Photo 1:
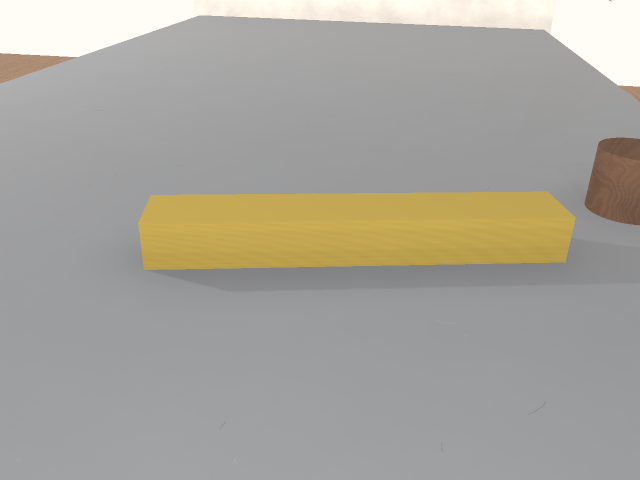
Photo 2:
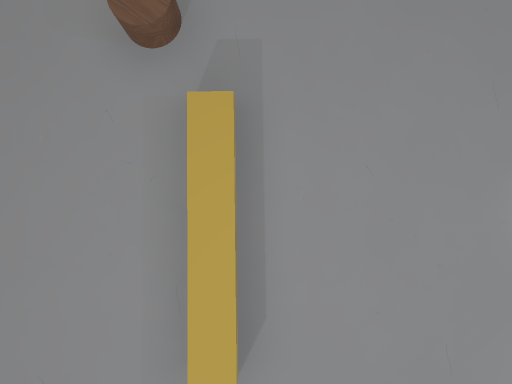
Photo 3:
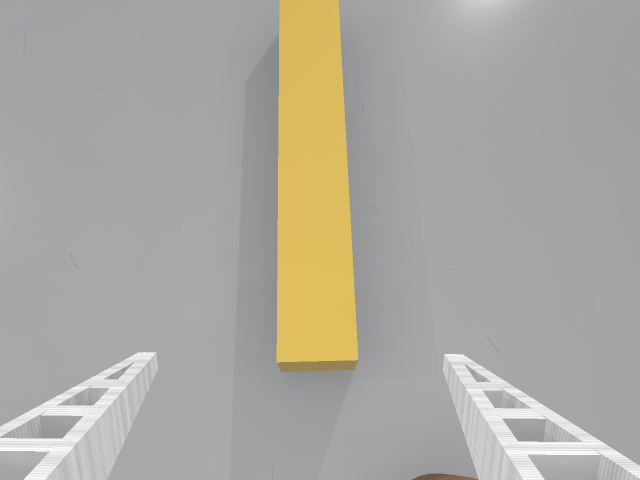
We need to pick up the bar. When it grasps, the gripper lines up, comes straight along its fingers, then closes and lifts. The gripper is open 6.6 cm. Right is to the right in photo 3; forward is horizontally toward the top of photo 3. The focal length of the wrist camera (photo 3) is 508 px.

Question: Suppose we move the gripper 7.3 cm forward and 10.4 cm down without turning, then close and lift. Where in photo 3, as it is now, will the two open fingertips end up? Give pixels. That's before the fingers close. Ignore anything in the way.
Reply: (242, 244) and (381, 245)

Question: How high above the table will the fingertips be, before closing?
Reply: 1.9 cm

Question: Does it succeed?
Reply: Yes.
